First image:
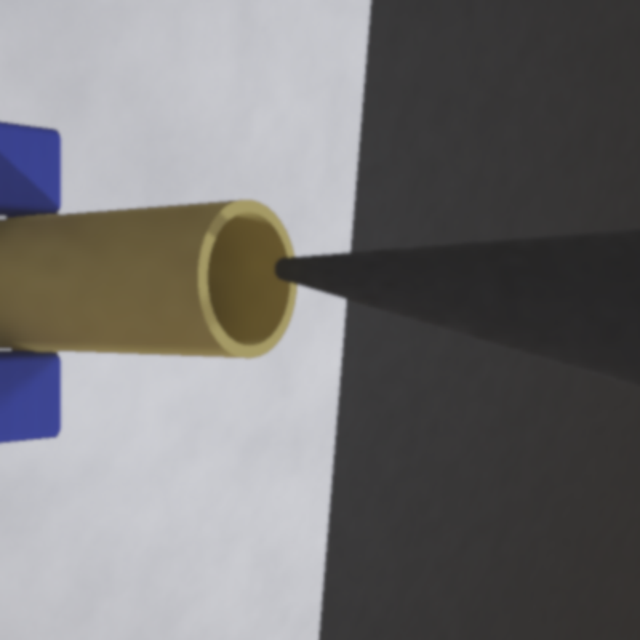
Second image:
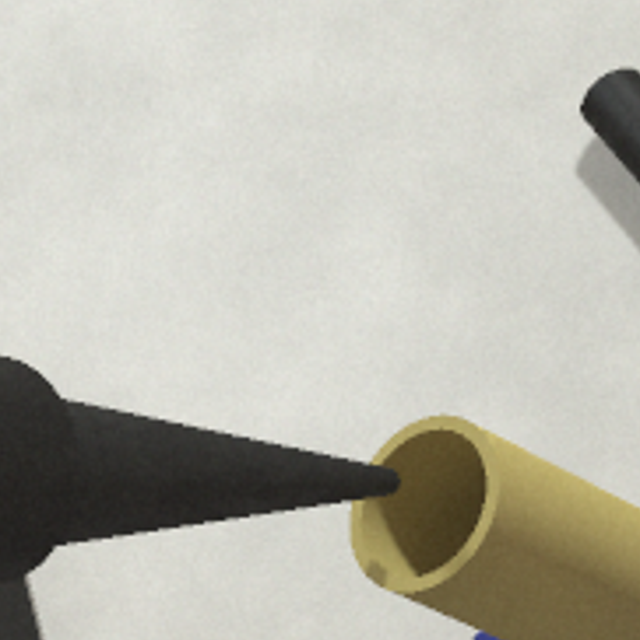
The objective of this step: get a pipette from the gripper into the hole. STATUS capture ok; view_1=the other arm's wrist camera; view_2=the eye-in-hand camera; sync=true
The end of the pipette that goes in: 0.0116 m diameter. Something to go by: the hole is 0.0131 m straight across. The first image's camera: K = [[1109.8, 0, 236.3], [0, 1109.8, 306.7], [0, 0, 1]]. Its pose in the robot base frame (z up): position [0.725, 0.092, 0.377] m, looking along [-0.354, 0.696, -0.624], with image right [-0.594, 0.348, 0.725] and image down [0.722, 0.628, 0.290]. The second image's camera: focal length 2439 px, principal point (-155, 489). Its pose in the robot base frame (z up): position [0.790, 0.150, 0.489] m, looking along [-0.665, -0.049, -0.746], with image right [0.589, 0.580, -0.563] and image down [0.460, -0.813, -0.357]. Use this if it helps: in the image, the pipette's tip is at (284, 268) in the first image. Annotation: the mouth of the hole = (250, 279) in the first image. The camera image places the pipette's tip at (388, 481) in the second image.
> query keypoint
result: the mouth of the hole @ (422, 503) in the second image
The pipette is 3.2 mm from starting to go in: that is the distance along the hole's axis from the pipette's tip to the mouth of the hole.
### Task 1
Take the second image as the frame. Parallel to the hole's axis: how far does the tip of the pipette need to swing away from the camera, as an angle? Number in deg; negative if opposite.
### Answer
-16
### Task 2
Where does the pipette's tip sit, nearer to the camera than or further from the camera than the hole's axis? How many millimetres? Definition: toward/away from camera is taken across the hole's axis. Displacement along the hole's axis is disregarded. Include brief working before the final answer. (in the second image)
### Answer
The second image: tip at (388, 481), hole at (422, 503)
The first image: tip at (284, 268), hole at (250, 279)
Let g be the gap along the axis, d the offset away from the second image's camera, and s the offset downward in the second image
s ≈ -0.4 mm
In the second image it looks 3.3 mm out along the axis: 0.7 g + 0.71 d = 3.3
In the first image it looks -0.9 mm across the axis (down is positive): -0.79 d - 0.62 s = -0.9
Solving: g = 3.2 mm, d = 1.5 mm
Final answer: further, 1.5 mm
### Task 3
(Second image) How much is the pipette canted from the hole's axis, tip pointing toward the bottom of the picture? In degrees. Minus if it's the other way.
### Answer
-13
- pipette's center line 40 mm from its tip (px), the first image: (617, 304)
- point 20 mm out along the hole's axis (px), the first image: (431, 275)
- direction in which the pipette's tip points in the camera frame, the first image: [-0.52, -0.09, 0.85]
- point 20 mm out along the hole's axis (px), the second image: (258, 425)
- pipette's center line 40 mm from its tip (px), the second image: (85, 472)
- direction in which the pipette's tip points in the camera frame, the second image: [0.70, 0.01, 0.72]
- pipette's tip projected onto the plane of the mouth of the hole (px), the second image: (412, 493)
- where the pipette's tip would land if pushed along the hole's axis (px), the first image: (258, 269)
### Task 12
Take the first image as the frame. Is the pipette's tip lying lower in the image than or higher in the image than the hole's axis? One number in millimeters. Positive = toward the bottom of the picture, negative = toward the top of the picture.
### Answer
-0.9
